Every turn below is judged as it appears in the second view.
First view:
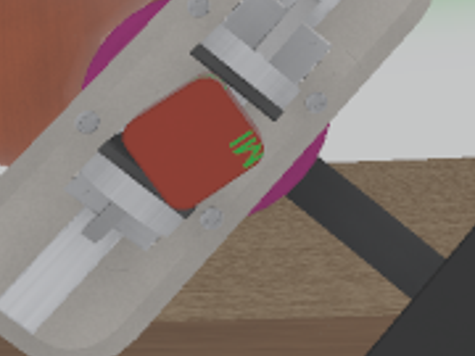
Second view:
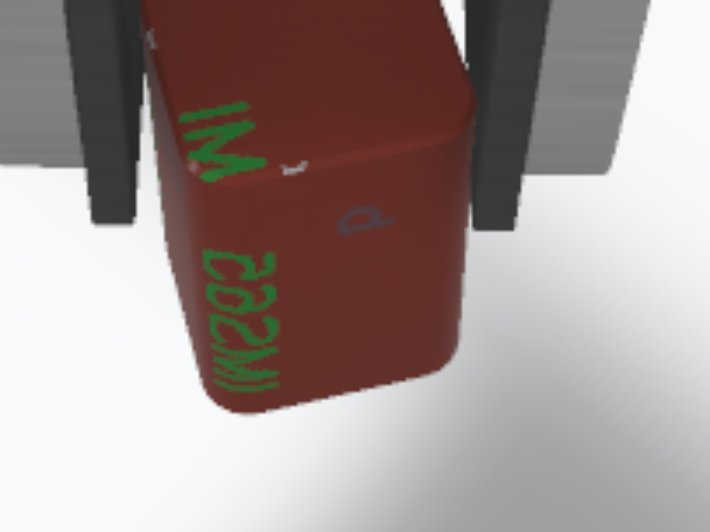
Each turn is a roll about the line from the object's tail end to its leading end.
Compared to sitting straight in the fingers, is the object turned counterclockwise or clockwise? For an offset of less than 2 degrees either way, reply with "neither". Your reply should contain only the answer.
counterclockwise
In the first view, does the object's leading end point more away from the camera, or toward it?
toward
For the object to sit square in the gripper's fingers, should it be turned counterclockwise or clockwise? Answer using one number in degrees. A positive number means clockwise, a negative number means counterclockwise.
15
